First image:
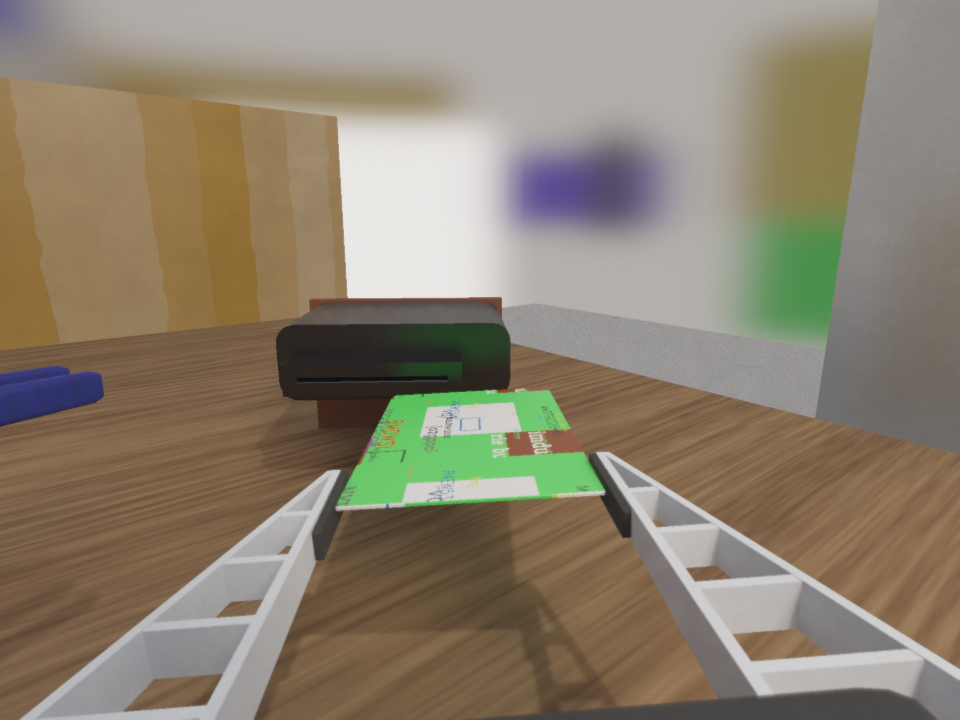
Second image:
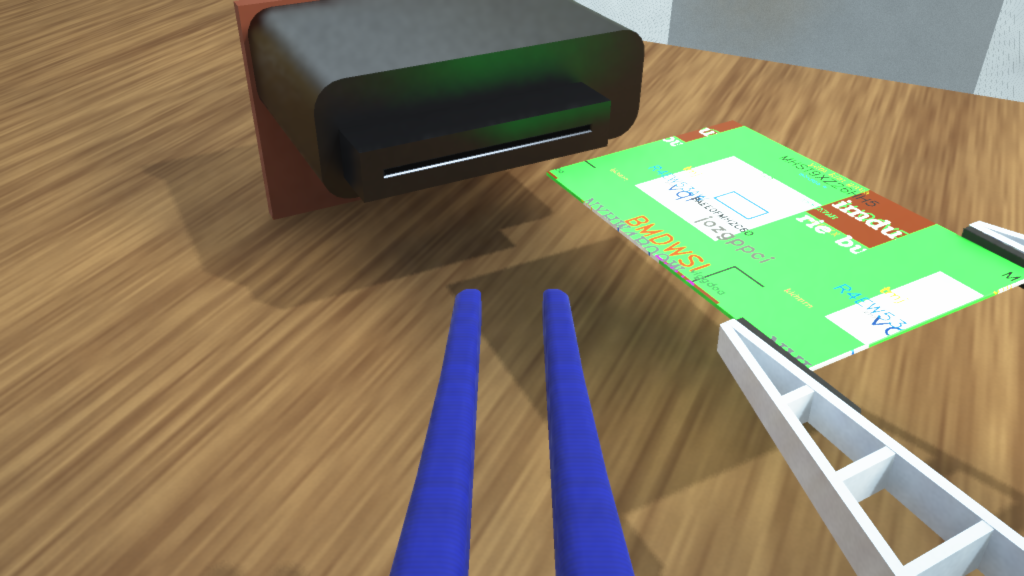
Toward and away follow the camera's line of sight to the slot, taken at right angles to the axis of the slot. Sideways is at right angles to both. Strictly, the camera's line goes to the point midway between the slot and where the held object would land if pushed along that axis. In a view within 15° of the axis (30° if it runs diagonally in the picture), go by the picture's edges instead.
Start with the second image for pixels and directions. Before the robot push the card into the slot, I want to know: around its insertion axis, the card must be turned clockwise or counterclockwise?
Clockwise
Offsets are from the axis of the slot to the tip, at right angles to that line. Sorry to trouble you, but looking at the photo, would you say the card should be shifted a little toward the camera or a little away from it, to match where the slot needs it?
toward
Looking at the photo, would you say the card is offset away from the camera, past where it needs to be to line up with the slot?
Yes
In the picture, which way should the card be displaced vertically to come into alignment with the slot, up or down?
Down
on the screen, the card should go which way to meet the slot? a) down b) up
a
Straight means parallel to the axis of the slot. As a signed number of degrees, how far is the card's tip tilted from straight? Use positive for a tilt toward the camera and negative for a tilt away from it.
-3.0°
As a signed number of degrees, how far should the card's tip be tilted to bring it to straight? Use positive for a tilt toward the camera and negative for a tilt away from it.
+3.0°
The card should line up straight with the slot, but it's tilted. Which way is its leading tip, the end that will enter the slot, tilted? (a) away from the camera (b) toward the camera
a
